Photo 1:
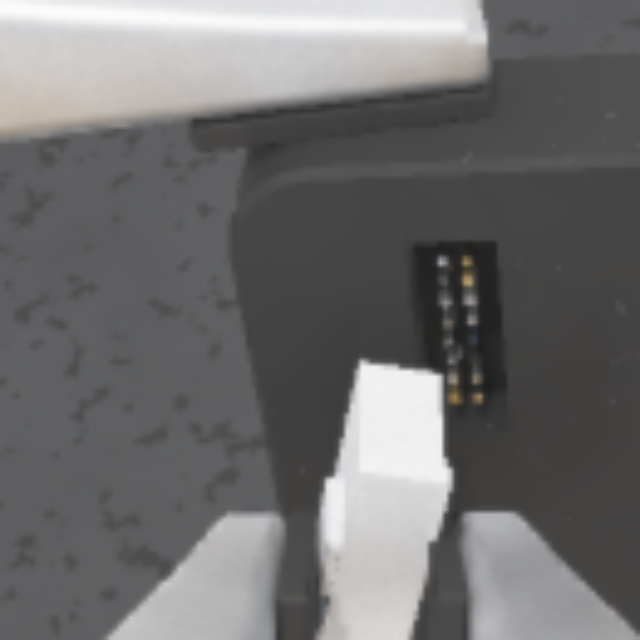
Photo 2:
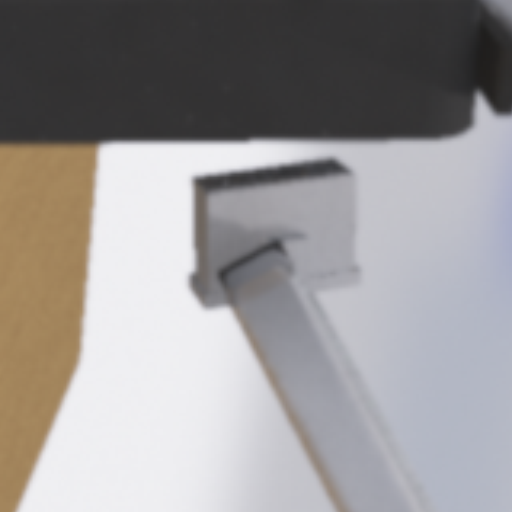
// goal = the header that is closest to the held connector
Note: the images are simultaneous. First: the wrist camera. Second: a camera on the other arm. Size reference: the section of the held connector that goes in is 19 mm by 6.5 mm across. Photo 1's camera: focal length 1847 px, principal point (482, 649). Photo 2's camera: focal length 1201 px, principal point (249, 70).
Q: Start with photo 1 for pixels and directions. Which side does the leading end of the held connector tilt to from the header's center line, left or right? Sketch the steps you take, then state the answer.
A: Leading end at (378, 457)
10 mm back along its center line: (379, 536)
If it were straight, that would be at (369, 538)
The difference has a component of 9.6 px right
At about 12.55 px/mm, that's 9.6 / 12.55 = 0.8 mm
Its tail end leans asin(0.8 / 10) = 5° that way, so its leading end points left
Final answer: left

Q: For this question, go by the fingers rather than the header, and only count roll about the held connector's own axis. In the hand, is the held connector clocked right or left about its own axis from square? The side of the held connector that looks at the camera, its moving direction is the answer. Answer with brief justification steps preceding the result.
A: Across its leading end, its midline runs from (339, 451) to (416, 462)
Square in the fingers, that would run from (339, 457) to (417, 457)
So it's rolled about 11° right
Final answer: right

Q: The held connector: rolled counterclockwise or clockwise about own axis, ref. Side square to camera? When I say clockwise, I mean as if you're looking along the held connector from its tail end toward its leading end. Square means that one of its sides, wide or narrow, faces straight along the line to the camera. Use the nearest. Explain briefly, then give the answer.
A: Across its leading end, its midline runs from (339, 451) to (416, 462)
Square to the camera, that would run from (339, 457) to (417, 456)
So it's rolled about 11° clockwise
Final answer: clockwise

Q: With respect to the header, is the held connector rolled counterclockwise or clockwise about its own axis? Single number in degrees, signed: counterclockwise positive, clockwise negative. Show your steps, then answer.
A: Across its leading end, its midline runs from (339, 451) to (416, 462)
Matched to the header, that would run from (339, 460) to (417, 453)
So it's rolled about 16° clockwise
Final answer: -16

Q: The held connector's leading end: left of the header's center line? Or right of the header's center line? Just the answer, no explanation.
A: left

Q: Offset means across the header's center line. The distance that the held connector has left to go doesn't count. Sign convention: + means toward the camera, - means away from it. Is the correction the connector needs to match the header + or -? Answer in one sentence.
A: The correction is +.

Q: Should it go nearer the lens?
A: Yes
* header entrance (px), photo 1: (459, 343)
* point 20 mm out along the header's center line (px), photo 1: (450, 504)
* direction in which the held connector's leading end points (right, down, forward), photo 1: [-0.05, -0.71, 0.71]
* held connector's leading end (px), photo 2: (273, 173)
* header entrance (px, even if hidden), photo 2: (323, 109)
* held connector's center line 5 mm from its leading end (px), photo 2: (274, 211)
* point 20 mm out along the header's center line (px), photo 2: (321, 261)
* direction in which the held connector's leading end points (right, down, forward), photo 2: [-0.01, -0.97, -0.26]
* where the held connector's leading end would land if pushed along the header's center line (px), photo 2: (274, 122)
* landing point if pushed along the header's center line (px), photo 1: (383, 410)
